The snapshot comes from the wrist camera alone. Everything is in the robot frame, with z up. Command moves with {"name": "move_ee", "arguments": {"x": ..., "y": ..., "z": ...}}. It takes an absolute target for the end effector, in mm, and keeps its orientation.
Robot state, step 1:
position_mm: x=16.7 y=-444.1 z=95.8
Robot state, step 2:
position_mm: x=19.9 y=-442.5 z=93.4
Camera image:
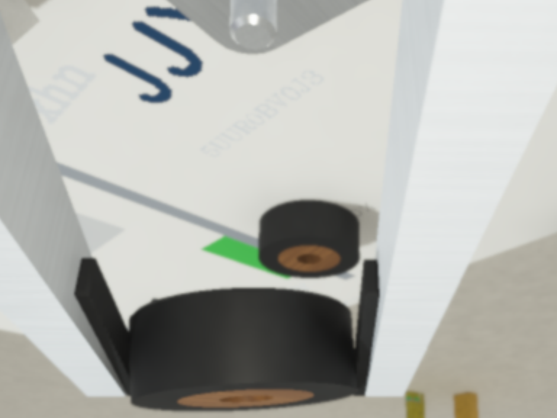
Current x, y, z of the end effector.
x=19.9 y=-442.5 z=93.4

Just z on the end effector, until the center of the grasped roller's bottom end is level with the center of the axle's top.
{"name": "move_ee", "arguments": {"x": 19.9, "y": -442.5, "z": 36.9}}
